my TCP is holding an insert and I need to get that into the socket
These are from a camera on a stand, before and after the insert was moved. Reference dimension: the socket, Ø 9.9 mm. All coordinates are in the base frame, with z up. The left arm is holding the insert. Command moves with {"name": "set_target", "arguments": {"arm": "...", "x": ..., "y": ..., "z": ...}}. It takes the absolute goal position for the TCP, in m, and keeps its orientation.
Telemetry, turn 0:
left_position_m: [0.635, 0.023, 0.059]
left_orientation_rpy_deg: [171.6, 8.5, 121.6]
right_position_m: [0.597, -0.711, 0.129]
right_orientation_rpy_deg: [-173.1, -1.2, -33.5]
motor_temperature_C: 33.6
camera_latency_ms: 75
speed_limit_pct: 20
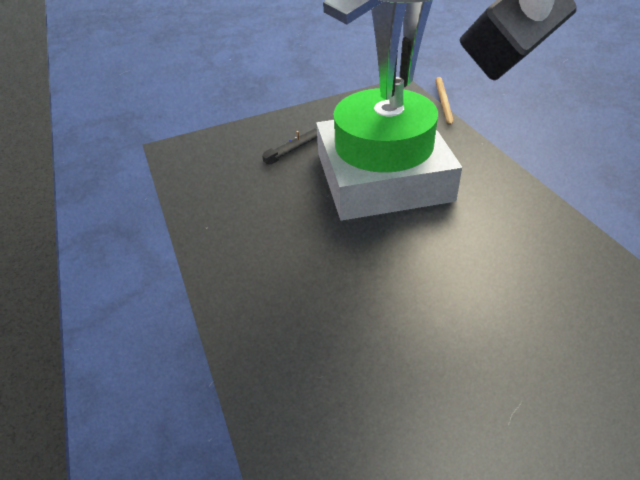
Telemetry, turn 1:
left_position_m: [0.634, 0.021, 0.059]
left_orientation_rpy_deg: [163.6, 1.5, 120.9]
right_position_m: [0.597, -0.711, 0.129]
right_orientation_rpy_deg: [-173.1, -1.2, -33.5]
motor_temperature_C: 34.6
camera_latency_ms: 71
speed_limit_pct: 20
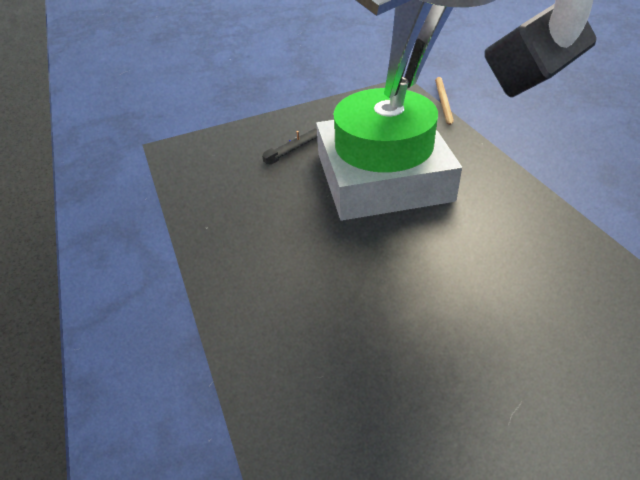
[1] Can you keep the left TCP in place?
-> {"name": "set_target", "arguments": {"arm": "left", "x": 0.634, "y": 0.021, "z": 0.059}}
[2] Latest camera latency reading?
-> 71 ms
